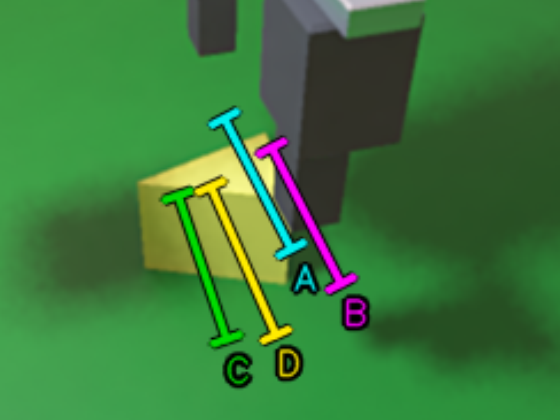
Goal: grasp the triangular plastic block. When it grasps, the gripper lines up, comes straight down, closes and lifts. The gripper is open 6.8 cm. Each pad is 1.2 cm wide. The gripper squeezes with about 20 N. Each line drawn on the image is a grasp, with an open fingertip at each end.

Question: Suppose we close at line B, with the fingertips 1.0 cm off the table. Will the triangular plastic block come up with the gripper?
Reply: No.
